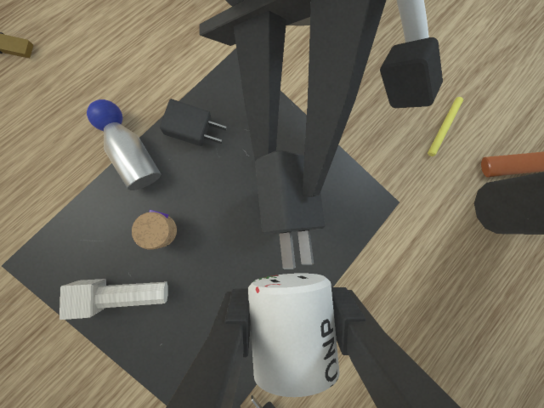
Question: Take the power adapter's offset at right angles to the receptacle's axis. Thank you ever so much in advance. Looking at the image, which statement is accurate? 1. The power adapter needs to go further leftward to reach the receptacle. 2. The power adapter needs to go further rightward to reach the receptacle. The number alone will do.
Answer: 1

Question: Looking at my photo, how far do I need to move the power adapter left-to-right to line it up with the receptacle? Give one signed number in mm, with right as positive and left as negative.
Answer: -4.9 mm

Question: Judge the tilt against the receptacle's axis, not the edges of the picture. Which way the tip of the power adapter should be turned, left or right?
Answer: It should be turned to the left.

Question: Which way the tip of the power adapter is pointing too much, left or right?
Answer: It points too much to the right.
